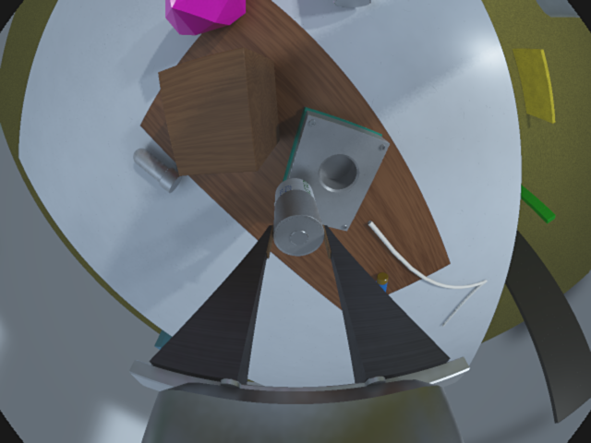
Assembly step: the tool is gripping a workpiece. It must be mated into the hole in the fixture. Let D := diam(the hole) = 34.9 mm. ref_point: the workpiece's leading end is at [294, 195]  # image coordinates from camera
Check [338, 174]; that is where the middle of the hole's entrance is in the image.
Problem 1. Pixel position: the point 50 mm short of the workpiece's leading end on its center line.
[297, 227]

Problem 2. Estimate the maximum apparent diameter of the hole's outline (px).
37 px

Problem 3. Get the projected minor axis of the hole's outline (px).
34 px

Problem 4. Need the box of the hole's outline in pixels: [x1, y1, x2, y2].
[320, 156, 357, 190]

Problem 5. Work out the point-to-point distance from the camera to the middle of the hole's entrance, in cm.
20.3 cm

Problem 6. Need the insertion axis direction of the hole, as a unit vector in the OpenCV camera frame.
[0.03, -0.60, 0.80]

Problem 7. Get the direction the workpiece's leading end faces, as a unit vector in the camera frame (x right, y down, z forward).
[-0.06, -0.54, 0.84]

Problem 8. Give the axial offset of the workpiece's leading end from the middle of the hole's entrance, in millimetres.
16 mm

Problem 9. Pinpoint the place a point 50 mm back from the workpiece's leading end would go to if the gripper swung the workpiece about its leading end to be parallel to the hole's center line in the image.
[291, 231]

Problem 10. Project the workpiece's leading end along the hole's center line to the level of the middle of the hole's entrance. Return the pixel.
[294, 186]

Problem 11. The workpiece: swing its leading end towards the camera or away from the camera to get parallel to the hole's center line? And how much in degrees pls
towards, 3 degrees

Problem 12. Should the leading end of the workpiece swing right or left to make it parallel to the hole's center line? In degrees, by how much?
right, 5 degrees

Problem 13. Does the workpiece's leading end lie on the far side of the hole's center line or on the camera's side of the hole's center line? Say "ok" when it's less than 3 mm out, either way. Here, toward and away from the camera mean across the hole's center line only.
far side

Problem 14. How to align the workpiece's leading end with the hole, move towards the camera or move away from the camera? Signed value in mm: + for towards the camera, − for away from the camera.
+8

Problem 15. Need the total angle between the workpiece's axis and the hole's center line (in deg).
6 degrees
